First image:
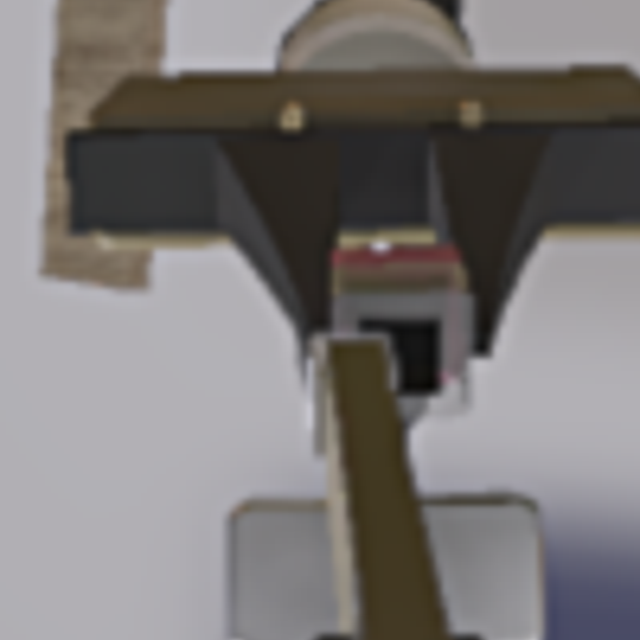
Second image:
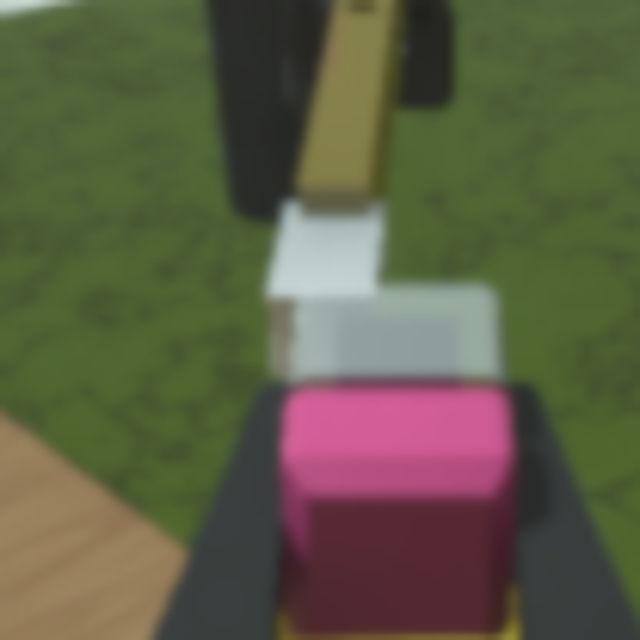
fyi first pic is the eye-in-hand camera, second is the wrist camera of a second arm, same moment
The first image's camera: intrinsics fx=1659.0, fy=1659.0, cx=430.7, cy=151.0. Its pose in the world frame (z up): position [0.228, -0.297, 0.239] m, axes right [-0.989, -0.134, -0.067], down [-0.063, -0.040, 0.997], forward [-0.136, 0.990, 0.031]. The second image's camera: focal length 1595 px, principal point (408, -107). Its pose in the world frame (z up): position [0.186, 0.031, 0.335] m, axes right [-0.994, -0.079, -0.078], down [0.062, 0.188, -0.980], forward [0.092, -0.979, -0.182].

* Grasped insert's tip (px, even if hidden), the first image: (348, 372)
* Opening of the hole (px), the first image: (401, 356)
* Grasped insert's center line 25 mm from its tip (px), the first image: (360, 450)
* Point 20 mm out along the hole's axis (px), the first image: (406, 411)
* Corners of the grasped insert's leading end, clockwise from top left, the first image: (311, 338), (384, 336), (384, 405), (312, 407)
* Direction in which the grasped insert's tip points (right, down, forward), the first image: [-0.10, -0.20, 0.97]
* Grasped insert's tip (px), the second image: (322, 338)
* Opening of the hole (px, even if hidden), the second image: (397, 367)
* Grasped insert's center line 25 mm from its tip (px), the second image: (345, 190)
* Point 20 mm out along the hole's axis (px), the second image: (396, 243)
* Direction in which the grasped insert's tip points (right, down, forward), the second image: [-0.05, 0.35, -0.94]
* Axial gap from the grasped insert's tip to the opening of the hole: 3 mm
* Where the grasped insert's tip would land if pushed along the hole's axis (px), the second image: (321, 358)
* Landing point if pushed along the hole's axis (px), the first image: (348, 364)
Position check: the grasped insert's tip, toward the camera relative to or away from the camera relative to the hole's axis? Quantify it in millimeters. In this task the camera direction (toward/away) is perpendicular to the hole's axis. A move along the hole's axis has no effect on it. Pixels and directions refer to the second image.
1 mm toward
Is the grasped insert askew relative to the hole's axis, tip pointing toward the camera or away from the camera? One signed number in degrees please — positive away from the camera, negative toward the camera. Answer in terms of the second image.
1
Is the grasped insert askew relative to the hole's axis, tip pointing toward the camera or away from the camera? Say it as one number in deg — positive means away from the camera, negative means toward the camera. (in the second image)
1
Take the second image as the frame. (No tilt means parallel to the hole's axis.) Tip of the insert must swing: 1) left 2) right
2
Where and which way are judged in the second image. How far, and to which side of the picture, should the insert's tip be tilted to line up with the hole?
3° to the right
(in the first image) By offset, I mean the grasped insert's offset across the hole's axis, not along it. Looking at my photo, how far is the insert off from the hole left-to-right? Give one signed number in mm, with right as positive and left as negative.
-7 mm
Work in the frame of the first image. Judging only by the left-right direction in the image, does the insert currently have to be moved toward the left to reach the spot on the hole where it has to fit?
No
